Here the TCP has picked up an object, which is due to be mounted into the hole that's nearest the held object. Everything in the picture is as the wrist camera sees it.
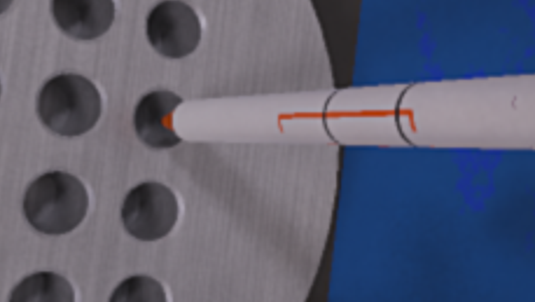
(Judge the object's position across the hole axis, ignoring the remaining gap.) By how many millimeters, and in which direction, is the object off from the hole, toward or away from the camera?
1.4 mm toward the camera
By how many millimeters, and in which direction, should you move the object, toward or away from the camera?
1.4 mm away from the camera
